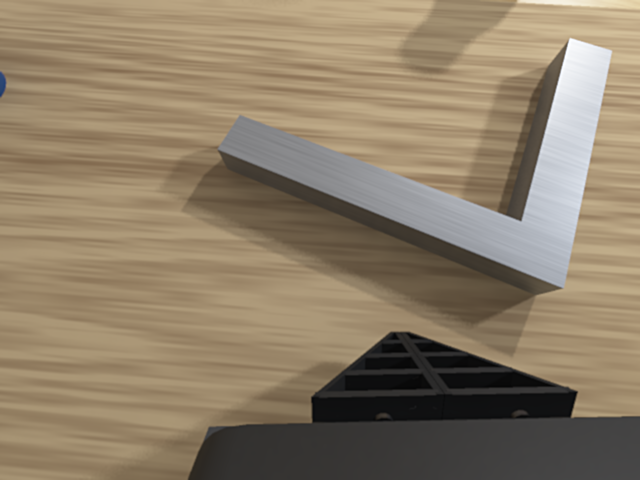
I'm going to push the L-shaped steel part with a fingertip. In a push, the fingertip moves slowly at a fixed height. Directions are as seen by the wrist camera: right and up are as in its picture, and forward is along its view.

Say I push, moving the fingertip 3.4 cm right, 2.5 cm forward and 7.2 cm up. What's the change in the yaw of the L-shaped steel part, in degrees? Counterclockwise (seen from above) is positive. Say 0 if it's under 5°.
0
